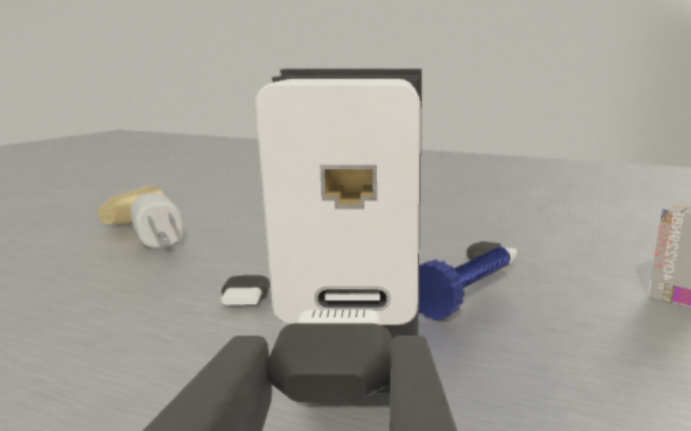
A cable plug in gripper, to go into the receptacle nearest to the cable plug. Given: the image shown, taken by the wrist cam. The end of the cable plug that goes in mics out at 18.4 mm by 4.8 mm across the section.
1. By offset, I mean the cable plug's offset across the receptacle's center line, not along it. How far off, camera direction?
6.3 mm too close to the camera.
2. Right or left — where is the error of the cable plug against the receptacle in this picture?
Left
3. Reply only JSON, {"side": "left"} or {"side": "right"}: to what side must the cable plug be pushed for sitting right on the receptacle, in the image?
{"side": "right"}
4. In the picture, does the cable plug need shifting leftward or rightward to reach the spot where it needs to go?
It needs shifting rightward.
